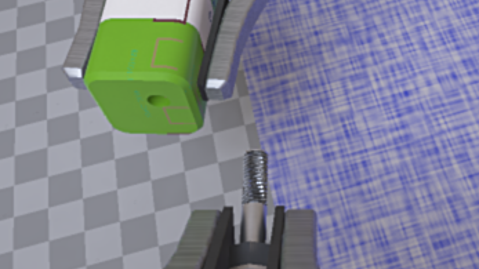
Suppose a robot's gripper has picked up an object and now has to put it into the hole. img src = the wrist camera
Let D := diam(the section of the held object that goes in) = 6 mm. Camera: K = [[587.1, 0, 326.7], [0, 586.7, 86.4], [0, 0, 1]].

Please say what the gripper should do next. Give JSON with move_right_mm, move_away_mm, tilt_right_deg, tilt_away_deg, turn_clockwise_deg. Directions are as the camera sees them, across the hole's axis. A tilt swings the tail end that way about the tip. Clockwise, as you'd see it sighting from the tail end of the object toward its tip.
{"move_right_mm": -26.8, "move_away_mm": 24.5, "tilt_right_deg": -3, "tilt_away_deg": 1, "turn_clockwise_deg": 0}
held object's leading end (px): (256, 153)
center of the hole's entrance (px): (158, 101)
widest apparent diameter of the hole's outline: 24 px
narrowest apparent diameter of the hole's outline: 12 px
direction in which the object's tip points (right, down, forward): [-0.03, -0.84, 0.54]
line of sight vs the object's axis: 63°
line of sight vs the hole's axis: 60°
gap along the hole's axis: 24.9 mm
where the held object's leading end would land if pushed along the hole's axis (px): (264, 68)
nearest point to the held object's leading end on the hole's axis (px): (142, 181)
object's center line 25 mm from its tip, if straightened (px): (246, 257)
